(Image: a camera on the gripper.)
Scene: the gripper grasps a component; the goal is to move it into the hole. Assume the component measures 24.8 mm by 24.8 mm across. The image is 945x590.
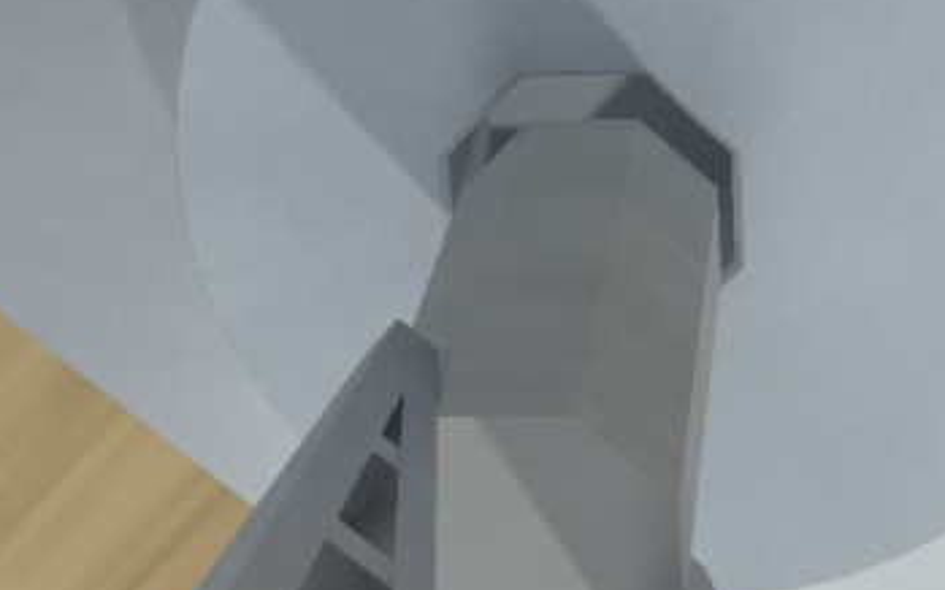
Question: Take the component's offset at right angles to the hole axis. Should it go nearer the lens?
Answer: No
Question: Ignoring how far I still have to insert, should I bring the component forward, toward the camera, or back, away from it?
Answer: I should bring it back.
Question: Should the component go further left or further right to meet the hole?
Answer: left
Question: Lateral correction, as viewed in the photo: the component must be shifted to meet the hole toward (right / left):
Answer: Left
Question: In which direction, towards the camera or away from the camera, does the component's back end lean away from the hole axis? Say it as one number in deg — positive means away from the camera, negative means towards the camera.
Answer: 0
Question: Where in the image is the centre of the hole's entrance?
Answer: (590, 211)
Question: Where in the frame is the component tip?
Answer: (591, 237)
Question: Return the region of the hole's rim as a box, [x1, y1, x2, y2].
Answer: [447, 78, 734, 336]
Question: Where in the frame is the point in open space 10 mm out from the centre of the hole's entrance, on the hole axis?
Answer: (578, 257)
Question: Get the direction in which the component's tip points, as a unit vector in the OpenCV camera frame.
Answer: [0.13, -0.50, 0.86]
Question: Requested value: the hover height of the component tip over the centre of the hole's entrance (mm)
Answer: 7.4 mm
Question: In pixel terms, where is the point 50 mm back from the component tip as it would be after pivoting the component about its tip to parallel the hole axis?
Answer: (519, 525)
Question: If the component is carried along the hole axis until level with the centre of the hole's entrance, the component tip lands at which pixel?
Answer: (599, 204)
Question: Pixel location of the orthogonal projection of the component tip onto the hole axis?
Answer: (582, 244)
